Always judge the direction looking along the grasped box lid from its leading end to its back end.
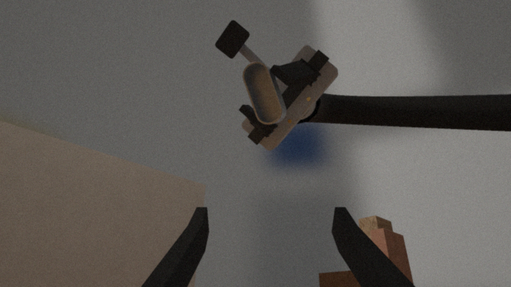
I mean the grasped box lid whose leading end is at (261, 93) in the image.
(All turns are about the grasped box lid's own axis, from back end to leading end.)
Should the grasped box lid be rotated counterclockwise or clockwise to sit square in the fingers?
Counterclockwise
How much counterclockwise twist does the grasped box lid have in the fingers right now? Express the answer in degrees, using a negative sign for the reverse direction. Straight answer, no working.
-29
